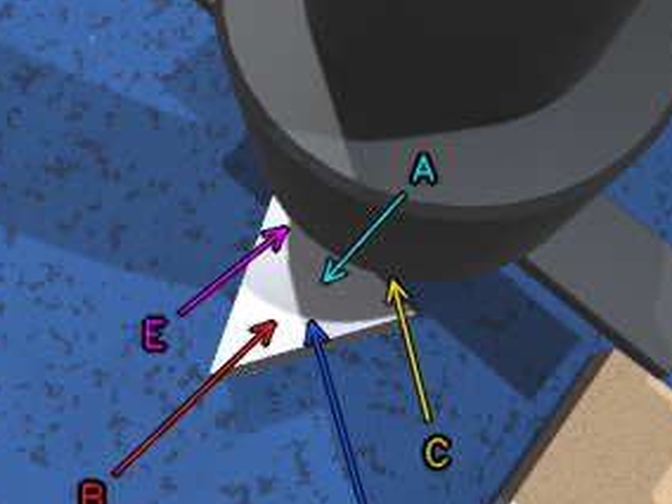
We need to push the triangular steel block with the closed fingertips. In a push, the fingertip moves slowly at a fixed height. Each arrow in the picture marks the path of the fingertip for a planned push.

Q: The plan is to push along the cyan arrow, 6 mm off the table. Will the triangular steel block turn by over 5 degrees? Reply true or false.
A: false
